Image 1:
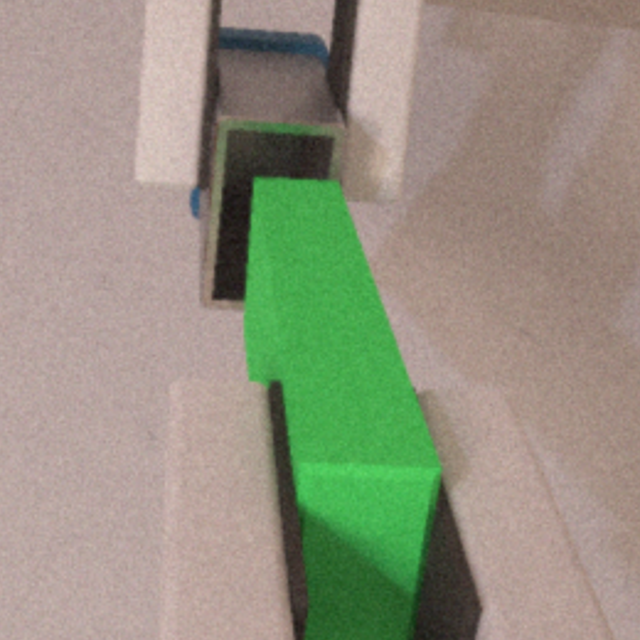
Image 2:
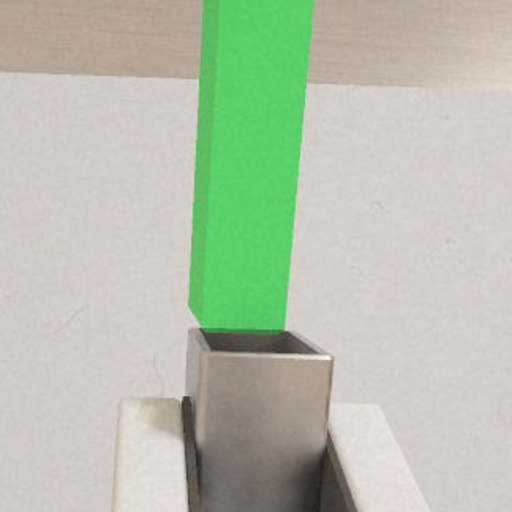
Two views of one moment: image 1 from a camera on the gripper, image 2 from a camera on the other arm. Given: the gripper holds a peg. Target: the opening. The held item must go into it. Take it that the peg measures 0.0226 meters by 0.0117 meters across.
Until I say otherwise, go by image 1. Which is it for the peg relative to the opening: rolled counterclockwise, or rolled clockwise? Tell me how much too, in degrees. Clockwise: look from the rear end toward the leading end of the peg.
Counterclockwise, 2°
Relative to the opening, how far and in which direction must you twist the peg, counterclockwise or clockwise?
Twist it 2° clockwise.
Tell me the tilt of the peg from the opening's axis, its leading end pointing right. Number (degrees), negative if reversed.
-1
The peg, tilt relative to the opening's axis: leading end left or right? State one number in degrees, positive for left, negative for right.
1
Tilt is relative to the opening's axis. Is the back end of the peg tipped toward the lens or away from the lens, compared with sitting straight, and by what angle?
Toward the lens, 2°
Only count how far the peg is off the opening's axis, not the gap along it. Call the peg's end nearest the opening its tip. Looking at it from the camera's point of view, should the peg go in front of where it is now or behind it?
front
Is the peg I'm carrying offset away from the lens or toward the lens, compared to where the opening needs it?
It's offset away from the lens.
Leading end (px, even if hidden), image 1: (289, 254)
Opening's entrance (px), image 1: (270, 221)
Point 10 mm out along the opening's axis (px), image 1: (274, 247)
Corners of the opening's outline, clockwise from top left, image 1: (227, 128), (334, 136), (310, 306), (211, 299)
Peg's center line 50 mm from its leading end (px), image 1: (321, 411)
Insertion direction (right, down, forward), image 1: [0.01, -0.53, 0.85]
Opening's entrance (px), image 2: (253, 340)
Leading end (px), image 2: (231, 322)
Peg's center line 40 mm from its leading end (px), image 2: (251, 29)
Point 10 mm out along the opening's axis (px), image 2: (258, 271)
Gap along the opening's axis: 2.1 mm
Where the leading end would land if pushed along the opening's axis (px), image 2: (231, 335)
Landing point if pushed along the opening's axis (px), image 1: (288, 249)
